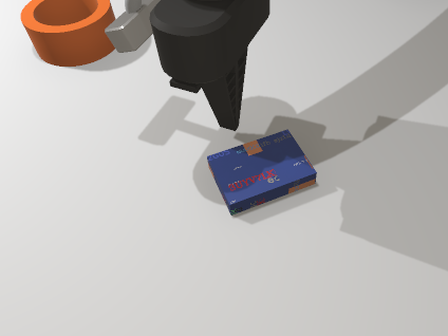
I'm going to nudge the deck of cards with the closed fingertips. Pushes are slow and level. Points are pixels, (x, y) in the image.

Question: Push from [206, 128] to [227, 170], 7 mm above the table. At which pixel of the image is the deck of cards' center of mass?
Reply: [261, 170]

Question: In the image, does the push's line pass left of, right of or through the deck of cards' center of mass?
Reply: Left of it

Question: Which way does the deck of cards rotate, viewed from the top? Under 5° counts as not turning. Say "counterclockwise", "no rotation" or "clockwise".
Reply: counterclockwise
